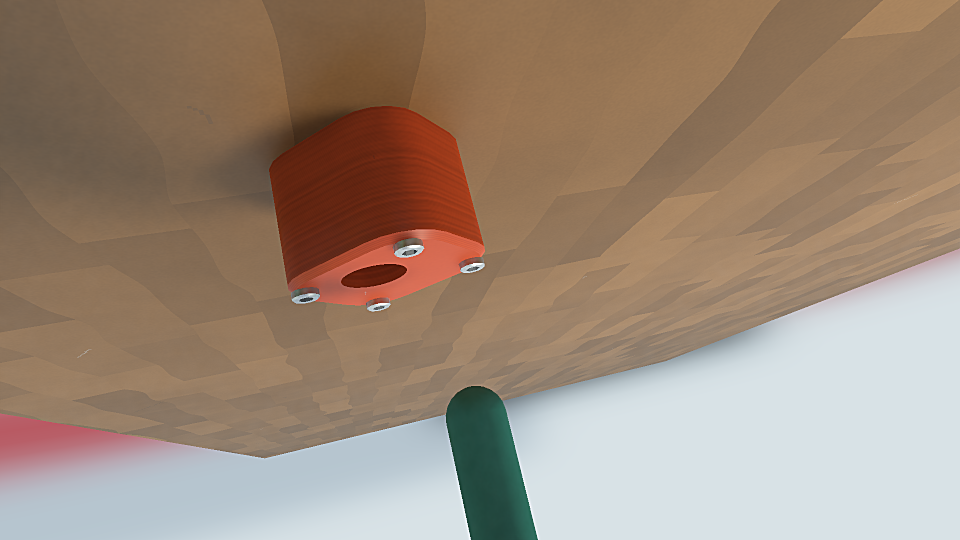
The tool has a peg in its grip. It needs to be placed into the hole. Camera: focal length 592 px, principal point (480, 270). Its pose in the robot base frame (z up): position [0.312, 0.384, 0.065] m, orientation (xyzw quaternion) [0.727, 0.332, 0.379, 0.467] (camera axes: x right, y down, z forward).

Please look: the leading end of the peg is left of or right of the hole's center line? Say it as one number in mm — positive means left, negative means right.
-13.9
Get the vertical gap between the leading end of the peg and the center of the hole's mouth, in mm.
26.2
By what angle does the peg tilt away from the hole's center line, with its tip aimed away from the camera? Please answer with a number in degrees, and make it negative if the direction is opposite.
3
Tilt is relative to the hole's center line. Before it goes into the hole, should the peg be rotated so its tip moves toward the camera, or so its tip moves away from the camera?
It should be rotated so its tip moves toward the camera.
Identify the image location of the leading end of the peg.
(469, 387)
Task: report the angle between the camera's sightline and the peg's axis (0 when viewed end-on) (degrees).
82
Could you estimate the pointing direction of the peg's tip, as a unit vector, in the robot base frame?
[0.05, -0.01, -1.00]
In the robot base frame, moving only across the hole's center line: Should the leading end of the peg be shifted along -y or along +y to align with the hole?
-y
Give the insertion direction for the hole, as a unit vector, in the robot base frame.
[0.00, 0.00, -1.00]
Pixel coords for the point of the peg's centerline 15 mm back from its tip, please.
(486, 463)
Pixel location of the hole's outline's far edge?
(378, 285)
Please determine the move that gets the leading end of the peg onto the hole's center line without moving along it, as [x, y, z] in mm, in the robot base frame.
[-11.0, -9.5, 0.0]
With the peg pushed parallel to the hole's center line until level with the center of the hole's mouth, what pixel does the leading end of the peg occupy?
(440, 267)
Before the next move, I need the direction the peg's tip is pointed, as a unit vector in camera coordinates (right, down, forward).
[-0.23, -0.92, 0.32]
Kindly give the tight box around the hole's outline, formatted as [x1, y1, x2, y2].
[341, 263, 406, 287]
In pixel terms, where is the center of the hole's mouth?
(374, 276)
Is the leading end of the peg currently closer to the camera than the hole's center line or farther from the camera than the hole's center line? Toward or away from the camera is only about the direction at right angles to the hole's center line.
farther
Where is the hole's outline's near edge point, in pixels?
(370, 266)
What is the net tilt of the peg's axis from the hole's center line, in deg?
3
